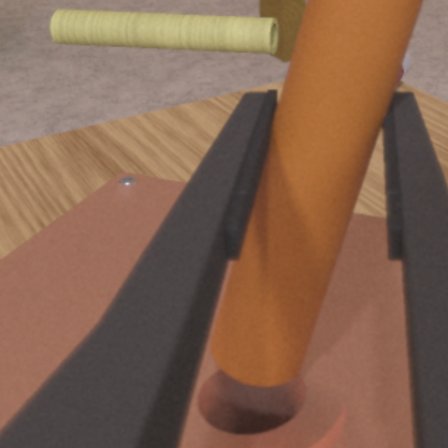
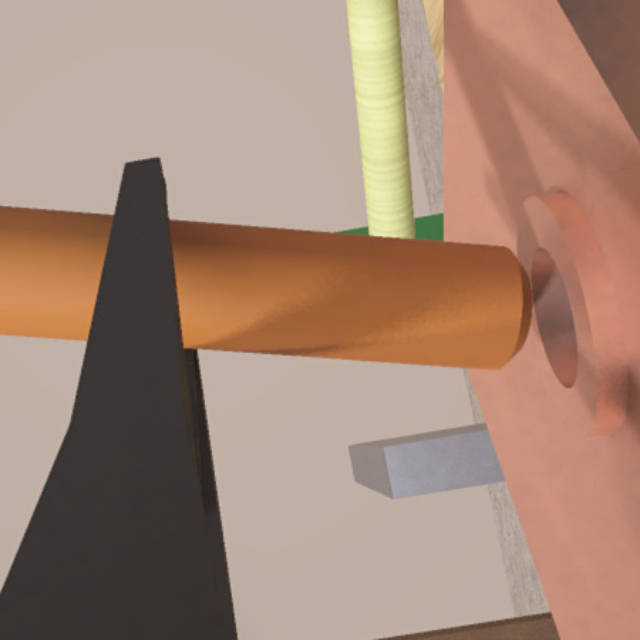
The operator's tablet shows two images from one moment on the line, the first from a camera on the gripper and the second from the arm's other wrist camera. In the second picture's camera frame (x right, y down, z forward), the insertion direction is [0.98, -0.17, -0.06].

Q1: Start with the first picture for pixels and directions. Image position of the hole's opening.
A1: [252, 394]

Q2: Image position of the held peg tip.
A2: [254, 360]

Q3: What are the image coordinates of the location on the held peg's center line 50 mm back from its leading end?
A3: [339, 83]

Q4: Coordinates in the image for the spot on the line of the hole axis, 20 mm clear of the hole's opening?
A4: [246, 285]

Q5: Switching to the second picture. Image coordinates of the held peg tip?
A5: [514, 309]

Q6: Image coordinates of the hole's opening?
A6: [553, 317]

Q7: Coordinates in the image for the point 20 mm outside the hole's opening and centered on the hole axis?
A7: [387, 345]

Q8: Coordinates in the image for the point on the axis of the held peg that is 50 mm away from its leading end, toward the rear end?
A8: [106, 278]

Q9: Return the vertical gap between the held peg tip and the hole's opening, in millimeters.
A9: 4 mm

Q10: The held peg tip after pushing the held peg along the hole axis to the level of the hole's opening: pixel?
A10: [544, 304]

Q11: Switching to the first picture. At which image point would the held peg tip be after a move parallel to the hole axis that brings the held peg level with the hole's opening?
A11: [255, 379]

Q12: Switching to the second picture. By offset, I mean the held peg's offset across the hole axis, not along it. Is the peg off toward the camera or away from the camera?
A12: away from the camera

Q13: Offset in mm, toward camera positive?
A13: -3 mm

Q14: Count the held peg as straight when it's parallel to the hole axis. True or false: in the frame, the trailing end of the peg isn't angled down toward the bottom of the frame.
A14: True

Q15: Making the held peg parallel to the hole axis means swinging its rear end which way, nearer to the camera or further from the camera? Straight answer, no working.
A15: Further
